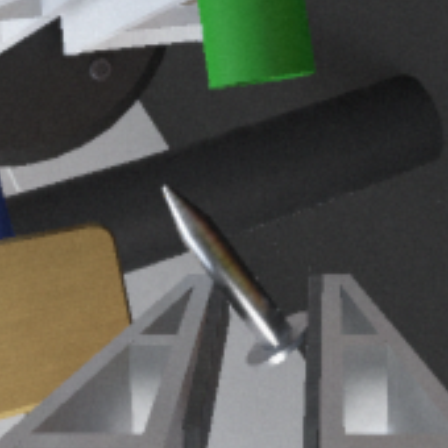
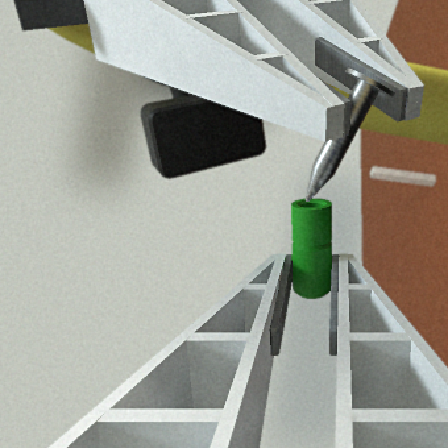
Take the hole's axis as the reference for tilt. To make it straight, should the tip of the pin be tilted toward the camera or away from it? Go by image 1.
The tip should be tilted 8° away from the camera.
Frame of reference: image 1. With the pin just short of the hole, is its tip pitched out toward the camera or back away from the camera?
Out toward the camera
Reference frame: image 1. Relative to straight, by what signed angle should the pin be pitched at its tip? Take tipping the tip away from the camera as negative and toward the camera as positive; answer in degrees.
-8°
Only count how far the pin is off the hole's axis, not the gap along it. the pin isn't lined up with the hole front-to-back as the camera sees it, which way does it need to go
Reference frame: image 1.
forward, toward the camera
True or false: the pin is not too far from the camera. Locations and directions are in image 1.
False
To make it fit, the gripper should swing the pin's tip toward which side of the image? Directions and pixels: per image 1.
Right
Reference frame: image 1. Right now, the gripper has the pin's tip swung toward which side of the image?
Left
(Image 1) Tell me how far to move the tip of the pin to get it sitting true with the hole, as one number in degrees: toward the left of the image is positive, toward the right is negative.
-27°
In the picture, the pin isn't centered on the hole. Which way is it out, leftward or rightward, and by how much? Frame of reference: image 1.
Leftward, 14 mm
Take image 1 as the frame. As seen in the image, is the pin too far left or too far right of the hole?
Too far left
